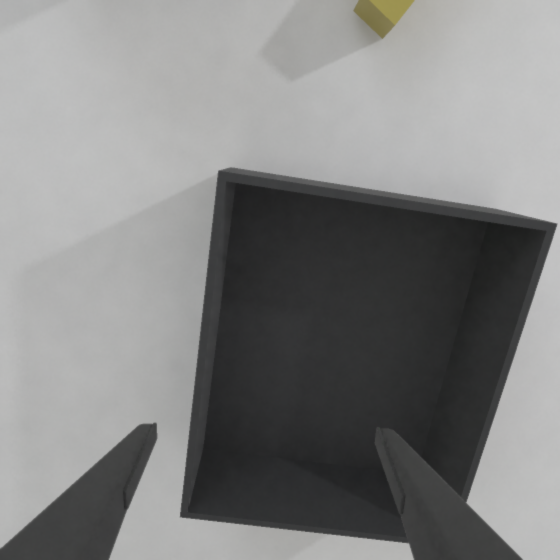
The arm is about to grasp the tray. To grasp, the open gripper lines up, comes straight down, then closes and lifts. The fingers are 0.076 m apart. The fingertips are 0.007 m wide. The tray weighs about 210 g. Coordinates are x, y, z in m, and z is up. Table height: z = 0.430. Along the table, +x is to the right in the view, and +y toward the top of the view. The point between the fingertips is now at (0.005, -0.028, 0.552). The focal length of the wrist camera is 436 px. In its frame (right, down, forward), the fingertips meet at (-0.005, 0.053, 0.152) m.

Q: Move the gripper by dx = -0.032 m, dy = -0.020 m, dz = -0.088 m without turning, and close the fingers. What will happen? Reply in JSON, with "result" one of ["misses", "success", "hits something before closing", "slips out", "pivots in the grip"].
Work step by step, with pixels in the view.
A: Open fingertips: (143, 365) and (281, 369)
Their height above the table: 0.034 m
Way in: clear.
The fingers overlap it by 0.024 m from their tips.
Width at the pads: 0.004 m
Once gripped, the pads press on it head-on.
Weight: about 210 g
Center of mass: (339, 352), 0.077 m horizontally from the middle of where it's gripped
The pads can hold that.
Answer: {"result": "success"}

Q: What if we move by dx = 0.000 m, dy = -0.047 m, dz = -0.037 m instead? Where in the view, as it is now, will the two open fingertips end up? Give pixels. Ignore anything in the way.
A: (186, 471) and (351, 474)

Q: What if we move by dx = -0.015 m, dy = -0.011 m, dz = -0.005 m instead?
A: (120, 449) and (329, 453)
